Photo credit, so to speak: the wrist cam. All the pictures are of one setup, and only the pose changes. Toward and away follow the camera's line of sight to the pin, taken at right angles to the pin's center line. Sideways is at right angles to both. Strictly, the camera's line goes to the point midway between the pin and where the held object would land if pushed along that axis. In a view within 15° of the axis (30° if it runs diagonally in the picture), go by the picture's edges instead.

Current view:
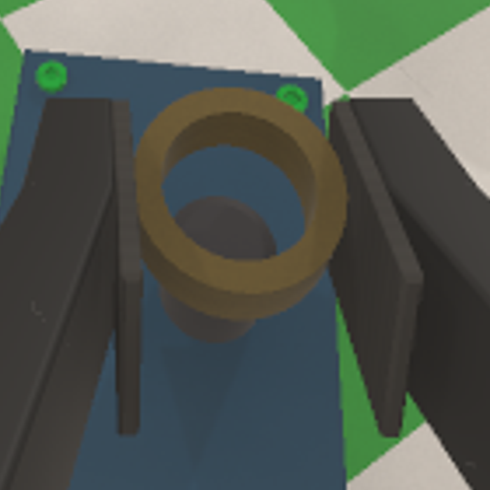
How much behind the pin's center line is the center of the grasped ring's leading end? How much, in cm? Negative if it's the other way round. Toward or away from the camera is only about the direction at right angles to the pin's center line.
0.0
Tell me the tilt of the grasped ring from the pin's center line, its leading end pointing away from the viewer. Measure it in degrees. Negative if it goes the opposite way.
0.0
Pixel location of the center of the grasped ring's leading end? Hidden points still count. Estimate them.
(230, 214)
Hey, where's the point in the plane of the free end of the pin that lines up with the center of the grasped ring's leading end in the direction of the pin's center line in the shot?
(222, 244)

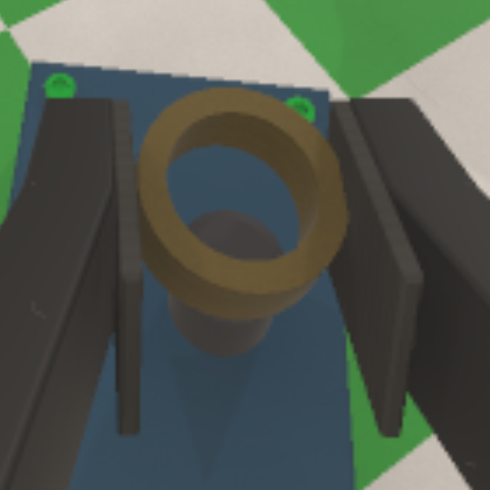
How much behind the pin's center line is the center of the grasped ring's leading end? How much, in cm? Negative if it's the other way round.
+0.1
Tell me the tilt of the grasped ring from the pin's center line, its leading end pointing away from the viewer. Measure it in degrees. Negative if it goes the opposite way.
-2.3
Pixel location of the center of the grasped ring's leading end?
(226, 214)
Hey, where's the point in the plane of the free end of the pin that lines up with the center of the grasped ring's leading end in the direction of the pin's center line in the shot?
(217, 249)

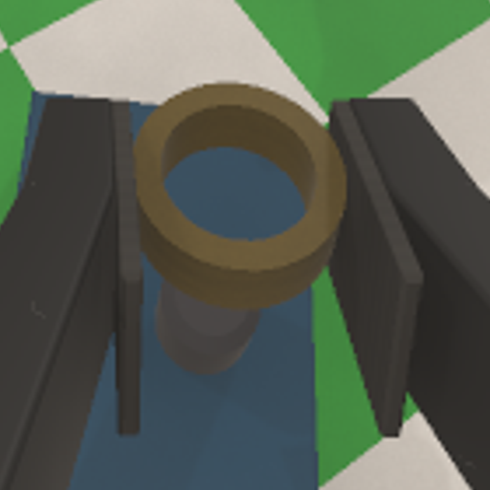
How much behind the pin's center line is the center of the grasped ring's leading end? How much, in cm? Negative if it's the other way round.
+0.1
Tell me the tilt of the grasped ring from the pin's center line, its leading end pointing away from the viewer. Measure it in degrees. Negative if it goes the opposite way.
-11.0
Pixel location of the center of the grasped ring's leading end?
(231, 210)
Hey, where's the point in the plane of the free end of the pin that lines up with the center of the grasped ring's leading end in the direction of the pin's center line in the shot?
(206, 282)

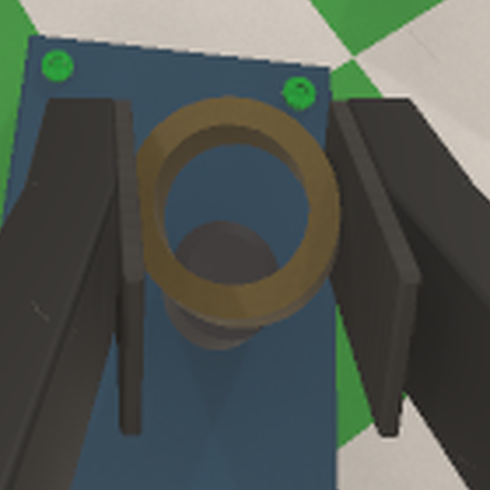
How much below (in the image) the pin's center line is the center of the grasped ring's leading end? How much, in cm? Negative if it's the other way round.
-0.5
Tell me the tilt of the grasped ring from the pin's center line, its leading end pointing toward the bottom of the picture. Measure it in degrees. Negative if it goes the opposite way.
+0.4
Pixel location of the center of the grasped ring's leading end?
(236, 217)
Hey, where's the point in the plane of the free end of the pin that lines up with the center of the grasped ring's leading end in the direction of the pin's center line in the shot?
(224, 235)

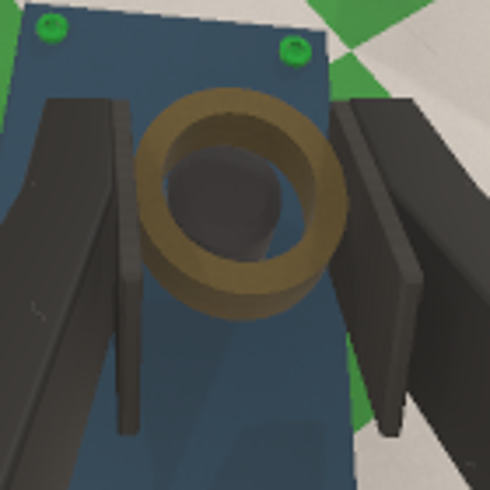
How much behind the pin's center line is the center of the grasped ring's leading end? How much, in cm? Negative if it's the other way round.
-0.4
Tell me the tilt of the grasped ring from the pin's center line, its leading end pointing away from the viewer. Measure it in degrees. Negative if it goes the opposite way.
+0.2
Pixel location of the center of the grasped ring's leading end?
(229, 214)
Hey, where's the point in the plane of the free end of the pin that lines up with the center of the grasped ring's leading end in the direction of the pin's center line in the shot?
(228, 221)
